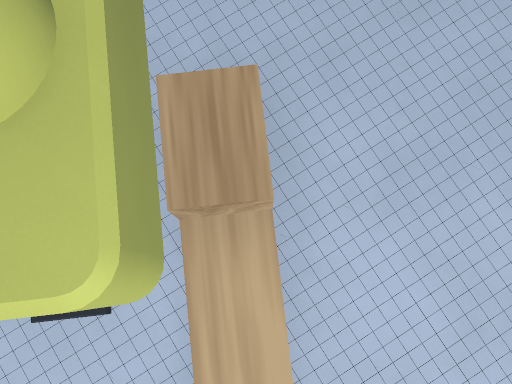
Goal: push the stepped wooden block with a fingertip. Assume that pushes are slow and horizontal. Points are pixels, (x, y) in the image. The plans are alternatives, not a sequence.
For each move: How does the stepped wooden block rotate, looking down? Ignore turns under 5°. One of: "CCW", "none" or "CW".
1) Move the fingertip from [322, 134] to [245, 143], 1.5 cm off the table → CCW
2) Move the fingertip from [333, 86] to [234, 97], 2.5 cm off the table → CCW
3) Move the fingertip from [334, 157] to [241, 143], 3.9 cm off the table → CCW
